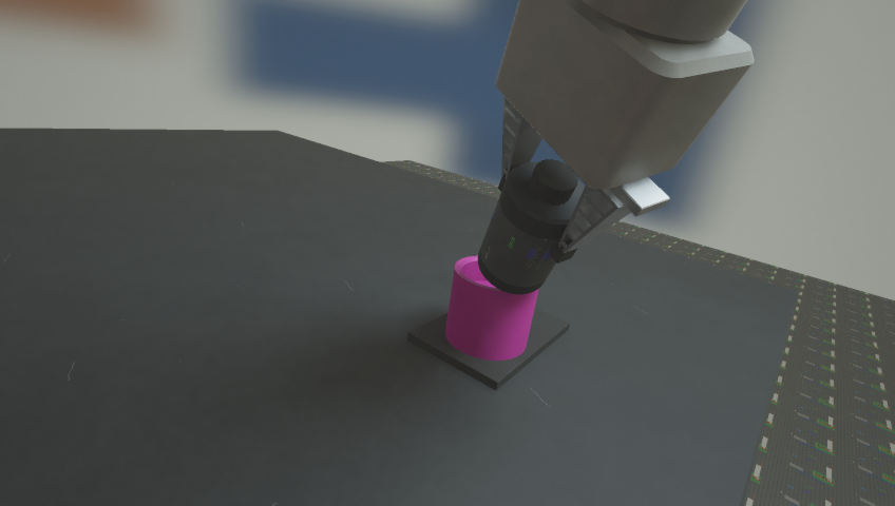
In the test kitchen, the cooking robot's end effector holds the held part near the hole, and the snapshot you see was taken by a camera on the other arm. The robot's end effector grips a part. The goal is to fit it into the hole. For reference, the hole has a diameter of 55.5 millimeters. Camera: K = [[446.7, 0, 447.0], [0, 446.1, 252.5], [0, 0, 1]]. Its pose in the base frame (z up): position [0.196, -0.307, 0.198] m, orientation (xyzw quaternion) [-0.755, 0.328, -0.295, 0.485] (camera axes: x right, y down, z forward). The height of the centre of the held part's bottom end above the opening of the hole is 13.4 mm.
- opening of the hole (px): [497, 272]
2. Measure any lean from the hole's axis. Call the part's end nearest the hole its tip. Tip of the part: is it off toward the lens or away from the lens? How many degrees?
Away from the lens, 30°
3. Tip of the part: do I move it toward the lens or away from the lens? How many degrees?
Toward the lens, 30°
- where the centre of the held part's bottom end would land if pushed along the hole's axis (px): [508, 282]
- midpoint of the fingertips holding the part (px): [532, 221]
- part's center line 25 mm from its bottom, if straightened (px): [517, 233]
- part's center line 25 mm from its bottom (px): [522, 244]
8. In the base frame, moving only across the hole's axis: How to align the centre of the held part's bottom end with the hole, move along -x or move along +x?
+x
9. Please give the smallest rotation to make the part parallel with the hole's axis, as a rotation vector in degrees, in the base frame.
[-22, 22, 0]
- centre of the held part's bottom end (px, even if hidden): [511, 265]
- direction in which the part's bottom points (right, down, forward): [-0.18, 0.60, 0.78]
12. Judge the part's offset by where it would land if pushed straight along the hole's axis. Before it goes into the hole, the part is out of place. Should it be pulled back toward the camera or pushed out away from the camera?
Pushed out
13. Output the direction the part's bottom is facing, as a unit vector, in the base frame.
[0.36, 0.37, -0.86]
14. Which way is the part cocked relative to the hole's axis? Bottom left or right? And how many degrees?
9 degrees left
